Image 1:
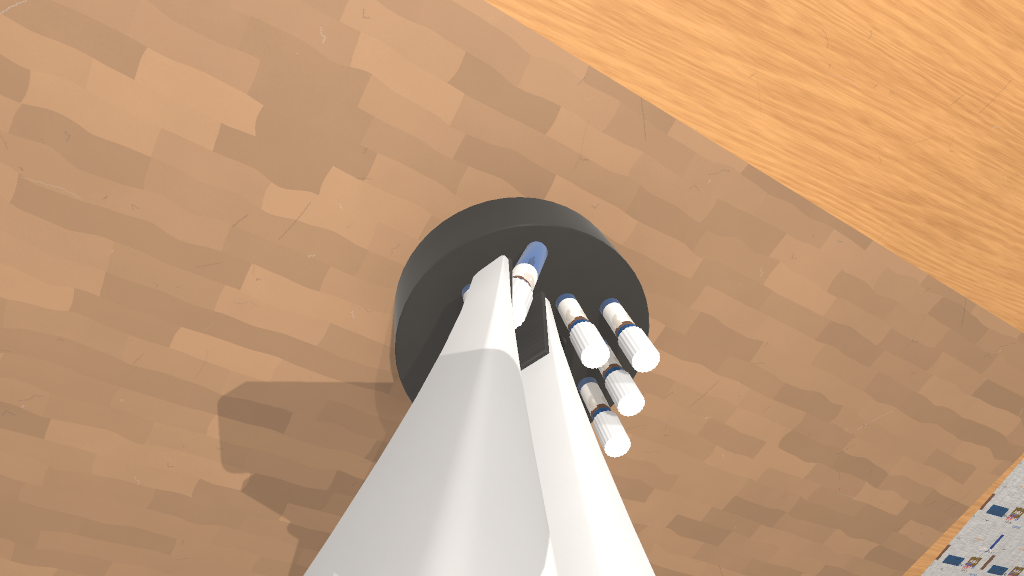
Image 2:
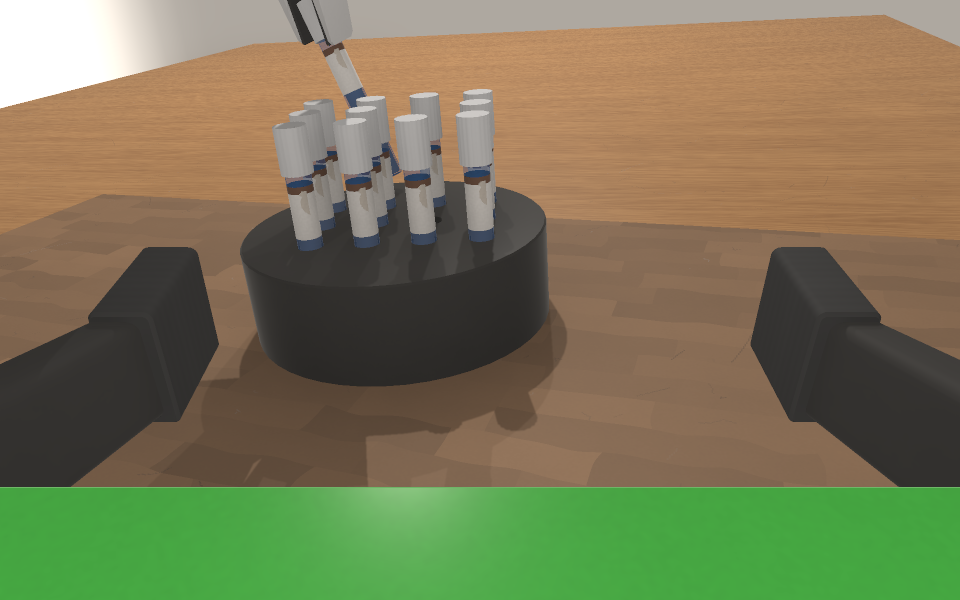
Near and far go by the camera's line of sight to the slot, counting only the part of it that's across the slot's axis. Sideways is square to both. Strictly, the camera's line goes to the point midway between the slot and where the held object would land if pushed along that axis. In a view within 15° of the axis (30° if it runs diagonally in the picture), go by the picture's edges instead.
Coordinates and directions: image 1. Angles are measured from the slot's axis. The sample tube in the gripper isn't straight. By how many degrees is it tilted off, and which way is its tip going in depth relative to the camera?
17°, tip away from the camera
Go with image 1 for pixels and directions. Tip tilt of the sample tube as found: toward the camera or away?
As found, the tip is tilted 17° away from the camera.
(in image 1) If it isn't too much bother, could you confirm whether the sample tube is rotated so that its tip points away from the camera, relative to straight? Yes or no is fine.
Yes
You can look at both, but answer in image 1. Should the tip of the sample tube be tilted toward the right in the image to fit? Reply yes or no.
no
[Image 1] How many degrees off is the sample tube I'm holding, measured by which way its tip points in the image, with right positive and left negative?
12°
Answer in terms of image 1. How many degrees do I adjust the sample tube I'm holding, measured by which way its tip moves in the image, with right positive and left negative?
-12°
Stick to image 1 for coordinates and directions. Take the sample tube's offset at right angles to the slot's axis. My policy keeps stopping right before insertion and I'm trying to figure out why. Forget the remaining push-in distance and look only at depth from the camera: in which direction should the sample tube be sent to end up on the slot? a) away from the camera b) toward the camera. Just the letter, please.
a
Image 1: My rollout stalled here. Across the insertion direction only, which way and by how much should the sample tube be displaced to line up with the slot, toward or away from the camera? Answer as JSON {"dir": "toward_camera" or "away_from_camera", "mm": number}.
{"dir": "away_from_camera", "mm": 43.6}
